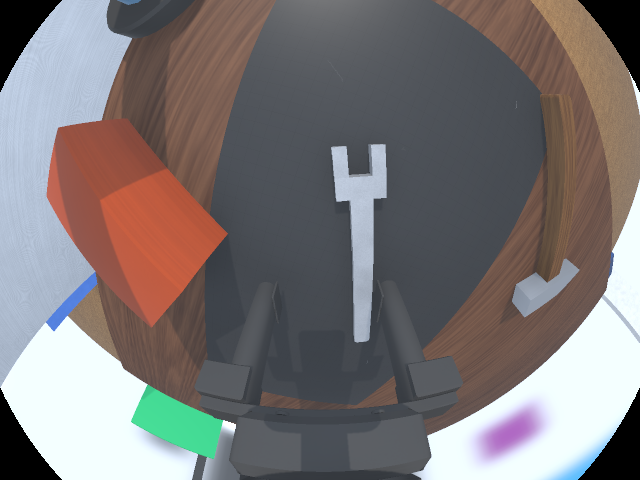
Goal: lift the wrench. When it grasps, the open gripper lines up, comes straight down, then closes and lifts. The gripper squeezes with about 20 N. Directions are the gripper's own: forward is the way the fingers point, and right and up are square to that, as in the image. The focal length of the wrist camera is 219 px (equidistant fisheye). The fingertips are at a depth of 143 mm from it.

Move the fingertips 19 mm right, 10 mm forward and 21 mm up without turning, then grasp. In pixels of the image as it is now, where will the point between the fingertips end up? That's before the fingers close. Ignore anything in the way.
(355, 260)

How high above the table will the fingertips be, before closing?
4 mm

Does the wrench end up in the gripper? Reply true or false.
true

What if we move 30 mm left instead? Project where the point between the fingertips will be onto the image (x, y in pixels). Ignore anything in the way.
(282, 294)

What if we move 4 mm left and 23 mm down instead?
(321, 317)

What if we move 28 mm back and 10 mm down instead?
(328, 337)
